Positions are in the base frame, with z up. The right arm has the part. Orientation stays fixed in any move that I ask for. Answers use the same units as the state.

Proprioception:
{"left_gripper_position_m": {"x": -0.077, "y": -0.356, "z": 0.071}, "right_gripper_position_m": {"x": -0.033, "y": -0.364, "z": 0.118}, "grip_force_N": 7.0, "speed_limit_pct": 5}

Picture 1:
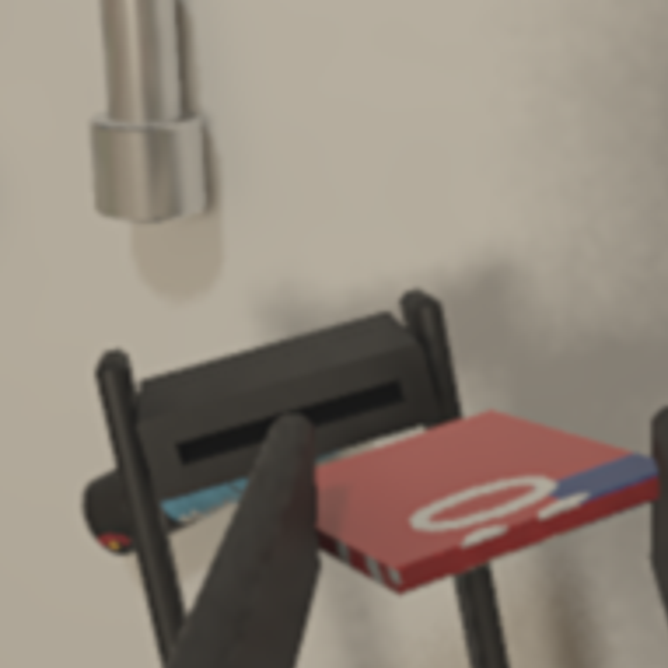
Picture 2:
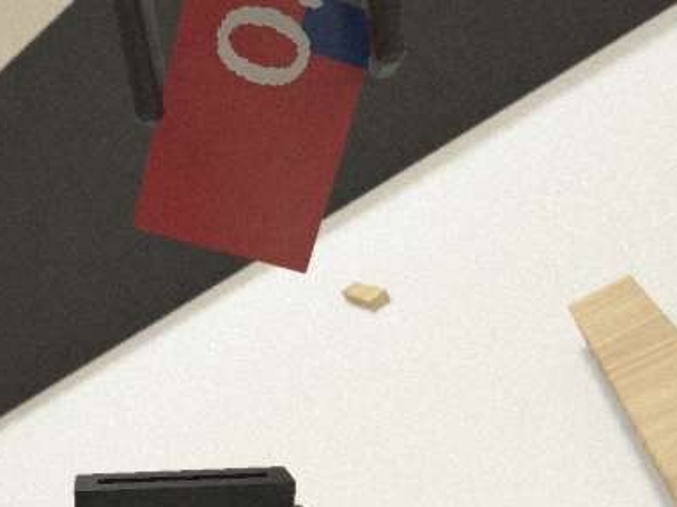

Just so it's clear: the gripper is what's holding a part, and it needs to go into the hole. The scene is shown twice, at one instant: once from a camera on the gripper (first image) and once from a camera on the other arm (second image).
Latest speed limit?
5%
